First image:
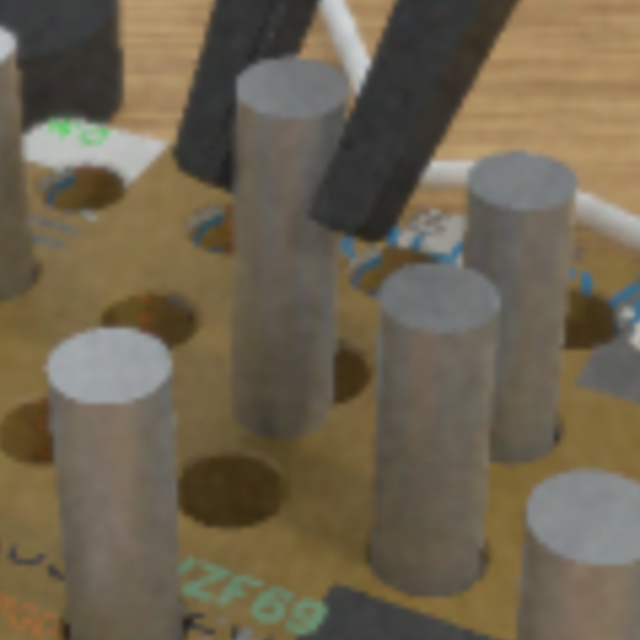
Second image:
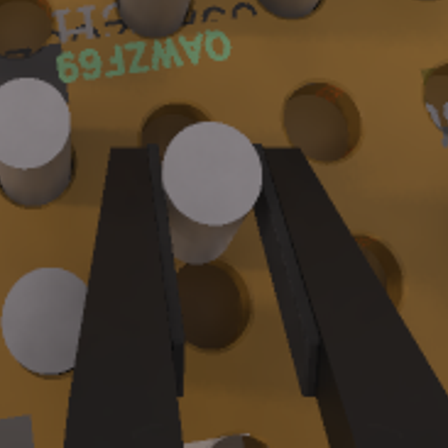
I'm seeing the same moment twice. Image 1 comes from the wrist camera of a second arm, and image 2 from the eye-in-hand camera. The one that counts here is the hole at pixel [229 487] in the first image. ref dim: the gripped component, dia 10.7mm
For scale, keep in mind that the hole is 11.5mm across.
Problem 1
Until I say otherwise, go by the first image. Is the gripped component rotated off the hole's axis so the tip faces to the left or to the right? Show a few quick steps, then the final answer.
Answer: Tip at x=281, y=404
30 mm back along its center line: x=289, y=172
If it were straight, that would be at x=279, y=164
The difference has a component of 9.3 px to the right
At about 10.27 px/mm, that's 9.3 / 10.27 = 0.9 mm
Its rear end leans asin(0.9 / 30) = 2° that way, so its tip points to the left
Answer: Left
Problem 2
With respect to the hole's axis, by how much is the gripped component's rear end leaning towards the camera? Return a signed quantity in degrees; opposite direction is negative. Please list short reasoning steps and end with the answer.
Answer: Tip at x=281, y=404
30 mm back along its center line: x=289, y=172
If it were straight, that would be at x=279, y=164
The difference has a component of 7.8 px nearer to the camera
At about 5.43 px/mm, that's 7.8 / 5.43 = 1.4 mm
Its rear end leans asin(1.4 / 30) = 3° that way, so its tip points further from the camera
Answer: 3
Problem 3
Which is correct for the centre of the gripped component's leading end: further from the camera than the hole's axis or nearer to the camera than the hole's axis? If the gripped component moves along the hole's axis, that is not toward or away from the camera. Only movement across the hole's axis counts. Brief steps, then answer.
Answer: Tip at x=281, y=404, hole at x=229, y=487
Gap along the axis ≈ 2.6 mm
Pushed straight in, it lands at x=281, y=423
Its miss has a component of 62.9 px further from the camera
Scale that way ≈ 6.24 px/mm
Offset = 62.9 / 6.24 = 10.1 mm
Answer: Further
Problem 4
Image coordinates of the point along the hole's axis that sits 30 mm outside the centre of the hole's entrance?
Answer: x=224, y=244
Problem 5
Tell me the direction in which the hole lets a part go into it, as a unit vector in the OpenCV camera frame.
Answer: [0.03, 0.85, 0.53]
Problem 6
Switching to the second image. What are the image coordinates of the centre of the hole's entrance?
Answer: x=179, y=141
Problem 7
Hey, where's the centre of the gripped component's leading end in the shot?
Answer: x=194, y=222
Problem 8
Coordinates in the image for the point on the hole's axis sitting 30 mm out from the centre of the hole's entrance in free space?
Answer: x=201, y=98
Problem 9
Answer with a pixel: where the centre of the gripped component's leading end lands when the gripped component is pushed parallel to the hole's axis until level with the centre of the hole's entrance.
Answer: x=192, y=224
